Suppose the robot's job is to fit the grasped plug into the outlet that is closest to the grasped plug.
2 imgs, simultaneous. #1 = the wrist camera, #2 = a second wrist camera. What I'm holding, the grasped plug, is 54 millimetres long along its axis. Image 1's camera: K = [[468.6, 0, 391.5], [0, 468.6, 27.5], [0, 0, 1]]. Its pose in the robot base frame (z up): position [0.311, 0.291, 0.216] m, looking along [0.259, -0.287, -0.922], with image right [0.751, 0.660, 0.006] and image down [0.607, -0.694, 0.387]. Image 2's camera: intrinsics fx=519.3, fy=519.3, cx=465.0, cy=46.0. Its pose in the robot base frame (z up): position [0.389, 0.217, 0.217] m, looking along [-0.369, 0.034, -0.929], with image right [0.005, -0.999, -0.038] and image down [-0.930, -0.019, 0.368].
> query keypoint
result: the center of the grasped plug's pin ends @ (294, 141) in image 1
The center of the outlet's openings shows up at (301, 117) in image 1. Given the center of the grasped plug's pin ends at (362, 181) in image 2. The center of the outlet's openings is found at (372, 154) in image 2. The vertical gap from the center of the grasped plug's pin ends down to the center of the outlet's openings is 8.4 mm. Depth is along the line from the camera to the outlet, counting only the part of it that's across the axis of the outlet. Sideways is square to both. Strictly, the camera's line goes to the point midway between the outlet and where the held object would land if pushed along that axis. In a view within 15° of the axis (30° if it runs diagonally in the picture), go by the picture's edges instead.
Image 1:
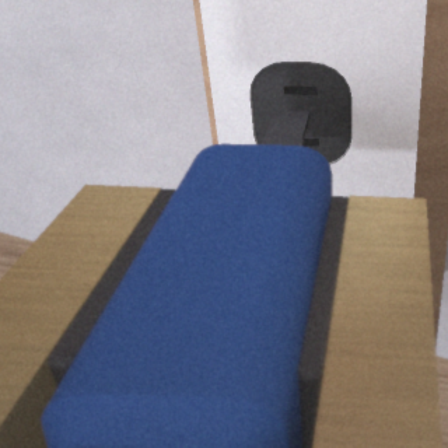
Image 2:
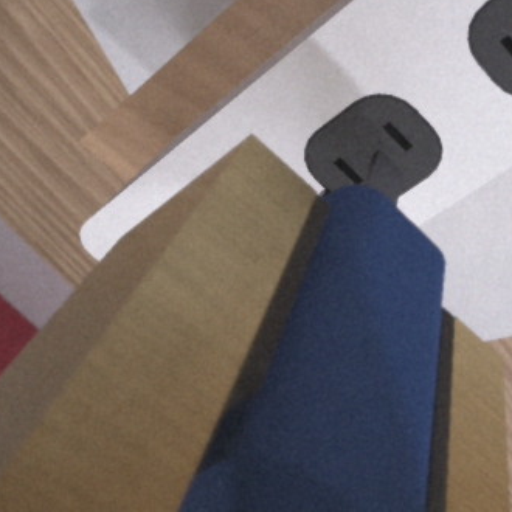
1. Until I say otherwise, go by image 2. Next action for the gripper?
It's lined up and straight, so guide it straight in.

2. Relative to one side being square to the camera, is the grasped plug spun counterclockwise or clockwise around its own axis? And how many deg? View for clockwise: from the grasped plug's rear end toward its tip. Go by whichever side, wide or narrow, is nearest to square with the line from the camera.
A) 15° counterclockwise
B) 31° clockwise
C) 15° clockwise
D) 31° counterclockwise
B
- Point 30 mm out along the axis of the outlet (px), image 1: (267, 230)
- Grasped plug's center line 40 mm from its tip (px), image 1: (227, 358)
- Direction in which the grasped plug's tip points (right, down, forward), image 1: [0.00, -0.39, 0.92]
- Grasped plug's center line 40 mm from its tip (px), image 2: (278, 418)
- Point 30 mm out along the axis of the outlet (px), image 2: (327, 278)
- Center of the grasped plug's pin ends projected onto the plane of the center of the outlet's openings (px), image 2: (372, 154)
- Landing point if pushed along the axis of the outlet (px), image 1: (302, 116)
